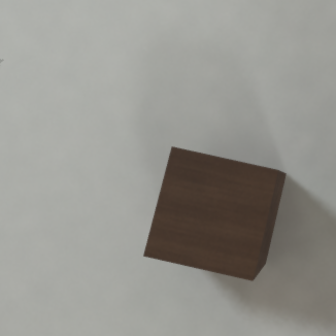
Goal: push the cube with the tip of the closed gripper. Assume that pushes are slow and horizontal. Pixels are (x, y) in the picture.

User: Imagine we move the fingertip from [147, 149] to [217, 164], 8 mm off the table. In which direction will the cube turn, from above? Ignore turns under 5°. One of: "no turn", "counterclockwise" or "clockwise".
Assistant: clockwise
